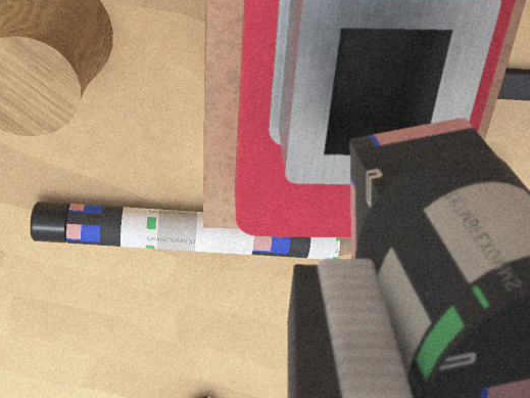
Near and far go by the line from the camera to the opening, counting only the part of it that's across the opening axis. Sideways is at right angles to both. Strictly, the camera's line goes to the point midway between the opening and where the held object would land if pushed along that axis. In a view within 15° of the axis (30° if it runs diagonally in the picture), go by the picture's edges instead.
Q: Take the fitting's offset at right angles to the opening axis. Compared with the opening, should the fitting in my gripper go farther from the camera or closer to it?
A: It should go closer to the camera.
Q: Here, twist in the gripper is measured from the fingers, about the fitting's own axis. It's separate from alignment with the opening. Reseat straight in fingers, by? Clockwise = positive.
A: +9°
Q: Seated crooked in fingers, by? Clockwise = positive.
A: -9°
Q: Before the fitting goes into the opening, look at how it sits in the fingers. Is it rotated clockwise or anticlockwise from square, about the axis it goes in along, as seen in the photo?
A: It's rotated anticlockwise from square.
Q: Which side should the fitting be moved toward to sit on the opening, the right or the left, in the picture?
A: right
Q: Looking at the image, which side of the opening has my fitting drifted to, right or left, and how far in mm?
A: Left, 2.8 mm
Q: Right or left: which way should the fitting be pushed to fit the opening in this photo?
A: It should be pushed to the right.
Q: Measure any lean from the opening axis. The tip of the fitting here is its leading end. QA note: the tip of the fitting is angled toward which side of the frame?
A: Left
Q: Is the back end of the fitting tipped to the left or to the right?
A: right
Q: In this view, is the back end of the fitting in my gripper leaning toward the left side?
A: No
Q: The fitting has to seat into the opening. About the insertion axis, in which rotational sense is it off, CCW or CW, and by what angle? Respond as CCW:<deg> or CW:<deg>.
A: CCW:9
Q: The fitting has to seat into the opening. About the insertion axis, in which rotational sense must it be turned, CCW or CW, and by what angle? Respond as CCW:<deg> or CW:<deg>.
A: CW:9
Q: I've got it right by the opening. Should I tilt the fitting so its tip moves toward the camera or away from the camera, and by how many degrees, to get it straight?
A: Tip away from the camera, 4°
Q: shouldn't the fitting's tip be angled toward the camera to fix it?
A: no
